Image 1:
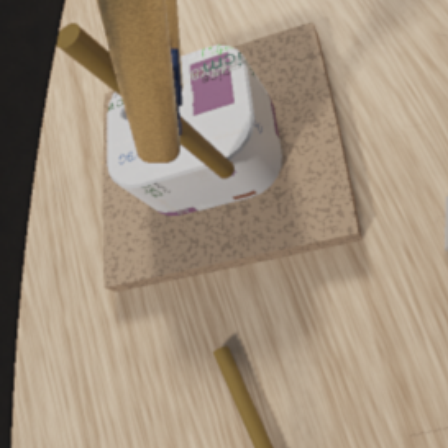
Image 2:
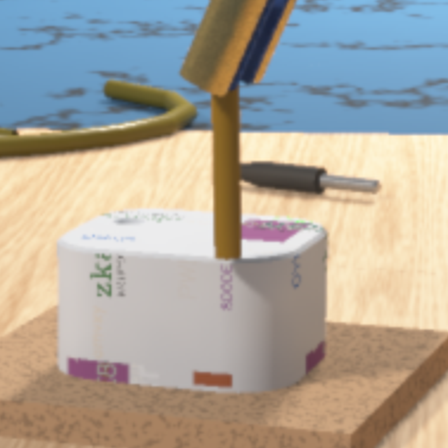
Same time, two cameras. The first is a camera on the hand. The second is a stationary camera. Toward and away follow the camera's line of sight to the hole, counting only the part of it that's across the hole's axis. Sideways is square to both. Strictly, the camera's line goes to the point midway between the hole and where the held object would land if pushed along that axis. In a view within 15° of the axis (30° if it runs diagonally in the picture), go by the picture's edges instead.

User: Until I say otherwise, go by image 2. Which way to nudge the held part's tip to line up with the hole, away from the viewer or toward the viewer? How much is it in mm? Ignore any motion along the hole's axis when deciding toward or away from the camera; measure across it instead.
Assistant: away, 39 mm

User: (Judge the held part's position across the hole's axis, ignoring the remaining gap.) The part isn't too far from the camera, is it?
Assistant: No, it isn't.

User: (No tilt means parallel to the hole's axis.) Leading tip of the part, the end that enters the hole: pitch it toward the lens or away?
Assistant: Toward the lens

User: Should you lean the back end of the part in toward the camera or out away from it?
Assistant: away

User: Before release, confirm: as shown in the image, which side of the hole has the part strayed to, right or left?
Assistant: Right

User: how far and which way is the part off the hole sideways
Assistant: 19 mm right

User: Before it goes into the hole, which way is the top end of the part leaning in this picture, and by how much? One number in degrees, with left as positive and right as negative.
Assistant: 1.5°
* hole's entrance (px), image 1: (128, 111)
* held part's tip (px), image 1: (225, 169)
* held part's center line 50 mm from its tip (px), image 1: (121, 79)
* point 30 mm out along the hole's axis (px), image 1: (71, 61)
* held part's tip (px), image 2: (228, 256)
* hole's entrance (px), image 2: (129, 221)
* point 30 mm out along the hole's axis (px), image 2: (129, 70)
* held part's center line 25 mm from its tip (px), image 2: (225, 122)
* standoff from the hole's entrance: 1 mm
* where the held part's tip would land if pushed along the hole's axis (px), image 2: (228, 263)
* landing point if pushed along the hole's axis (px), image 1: (227, 171)
